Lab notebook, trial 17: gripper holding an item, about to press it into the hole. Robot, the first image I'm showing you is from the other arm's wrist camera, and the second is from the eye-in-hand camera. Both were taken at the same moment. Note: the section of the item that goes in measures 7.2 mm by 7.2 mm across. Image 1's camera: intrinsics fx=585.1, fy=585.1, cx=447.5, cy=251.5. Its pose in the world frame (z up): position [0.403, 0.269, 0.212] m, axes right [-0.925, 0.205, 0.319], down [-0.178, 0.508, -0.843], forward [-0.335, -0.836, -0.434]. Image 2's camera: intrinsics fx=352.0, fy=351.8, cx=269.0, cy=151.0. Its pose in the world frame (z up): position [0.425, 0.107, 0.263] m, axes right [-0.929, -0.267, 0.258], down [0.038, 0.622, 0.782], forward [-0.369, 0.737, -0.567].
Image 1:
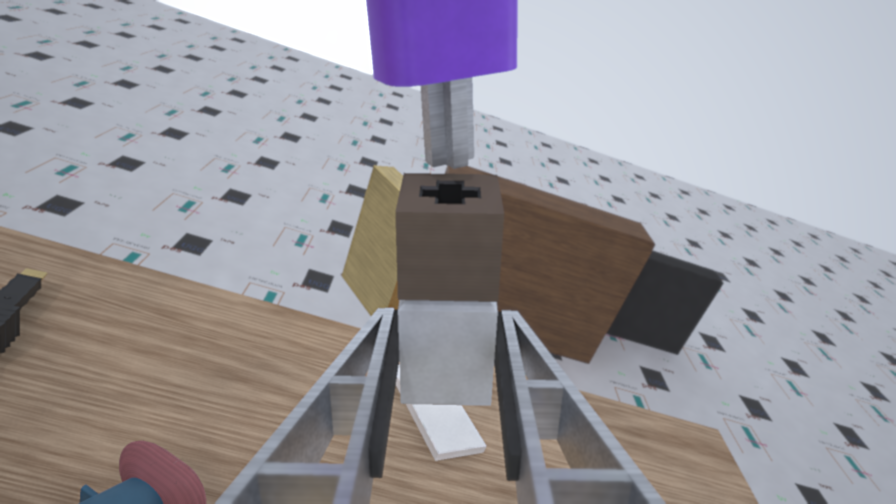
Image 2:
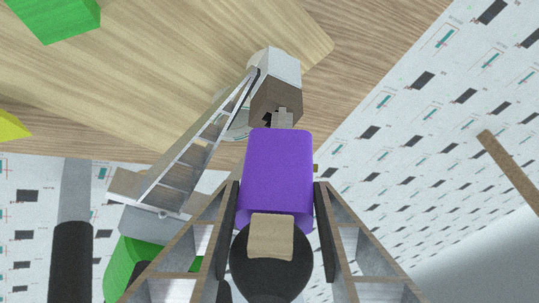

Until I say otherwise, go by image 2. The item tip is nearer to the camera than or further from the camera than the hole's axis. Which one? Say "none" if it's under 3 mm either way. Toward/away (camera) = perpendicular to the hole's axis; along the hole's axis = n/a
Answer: Nearer
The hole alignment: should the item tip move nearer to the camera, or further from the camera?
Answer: Further
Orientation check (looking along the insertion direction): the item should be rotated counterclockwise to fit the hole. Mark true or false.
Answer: False
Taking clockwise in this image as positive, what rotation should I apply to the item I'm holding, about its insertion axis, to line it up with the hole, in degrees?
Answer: +28°
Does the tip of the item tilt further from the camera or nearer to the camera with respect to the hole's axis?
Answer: Further
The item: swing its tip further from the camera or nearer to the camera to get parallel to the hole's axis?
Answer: Nearer
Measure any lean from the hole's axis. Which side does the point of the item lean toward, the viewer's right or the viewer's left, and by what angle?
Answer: The viewer's right, 3°
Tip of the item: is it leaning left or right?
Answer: Right.
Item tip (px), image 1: (450, 160)
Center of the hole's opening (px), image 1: (450, 191)
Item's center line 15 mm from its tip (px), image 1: (445, 59)
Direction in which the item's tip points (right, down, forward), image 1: [0.04, 0.88, 0.48]
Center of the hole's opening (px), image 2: (275, 120)
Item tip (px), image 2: (282, 114)
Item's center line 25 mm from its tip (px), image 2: (278, 168)
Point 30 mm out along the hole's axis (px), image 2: (274, 186)
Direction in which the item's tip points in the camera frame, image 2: [0.08, -0.71, 0.70]
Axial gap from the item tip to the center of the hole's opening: 2.8 mm
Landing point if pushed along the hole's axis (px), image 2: (282, 109)
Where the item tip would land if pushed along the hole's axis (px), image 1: (449, 177)
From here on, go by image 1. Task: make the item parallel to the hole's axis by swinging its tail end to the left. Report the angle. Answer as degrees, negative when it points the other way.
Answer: -3
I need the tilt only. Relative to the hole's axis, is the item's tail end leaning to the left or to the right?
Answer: Left
